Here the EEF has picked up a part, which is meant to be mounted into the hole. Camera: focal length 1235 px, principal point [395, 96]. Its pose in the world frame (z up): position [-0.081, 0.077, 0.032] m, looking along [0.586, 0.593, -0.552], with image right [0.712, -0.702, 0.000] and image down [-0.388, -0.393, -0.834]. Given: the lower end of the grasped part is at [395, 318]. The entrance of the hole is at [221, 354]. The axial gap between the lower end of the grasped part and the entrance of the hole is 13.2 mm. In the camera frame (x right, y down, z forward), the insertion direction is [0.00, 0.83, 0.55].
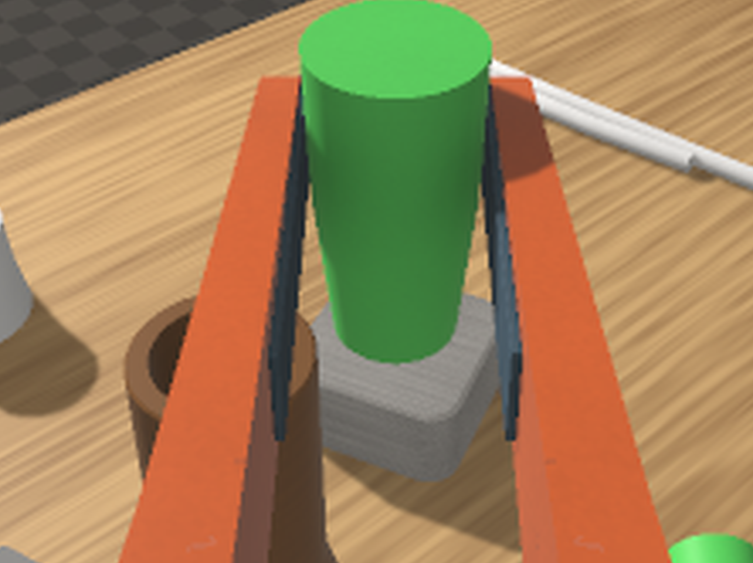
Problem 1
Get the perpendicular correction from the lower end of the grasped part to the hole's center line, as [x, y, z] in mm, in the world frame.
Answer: [-11.0, 21.0, 0.0]
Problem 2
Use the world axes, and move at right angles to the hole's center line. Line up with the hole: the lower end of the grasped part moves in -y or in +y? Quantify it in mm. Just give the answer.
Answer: 21.0 mm +y
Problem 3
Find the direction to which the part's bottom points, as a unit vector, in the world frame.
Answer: [0.00, 0.00, -1.00]
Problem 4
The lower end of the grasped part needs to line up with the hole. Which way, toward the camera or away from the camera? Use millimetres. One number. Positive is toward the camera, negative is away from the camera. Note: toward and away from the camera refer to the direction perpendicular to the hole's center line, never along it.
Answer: -9.5
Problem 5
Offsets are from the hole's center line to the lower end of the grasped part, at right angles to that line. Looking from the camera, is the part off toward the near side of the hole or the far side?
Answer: Near side
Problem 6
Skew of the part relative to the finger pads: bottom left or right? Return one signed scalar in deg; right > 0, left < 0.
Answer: 0.0
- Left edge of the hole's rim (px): [147, 359]
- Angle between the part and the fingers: 89.9°
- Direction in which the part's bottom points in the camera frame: [0.00, 0.83, 0.55]
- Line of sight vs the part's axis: 46.3°
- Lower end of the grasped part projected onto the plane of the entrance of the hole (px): [395, 396]
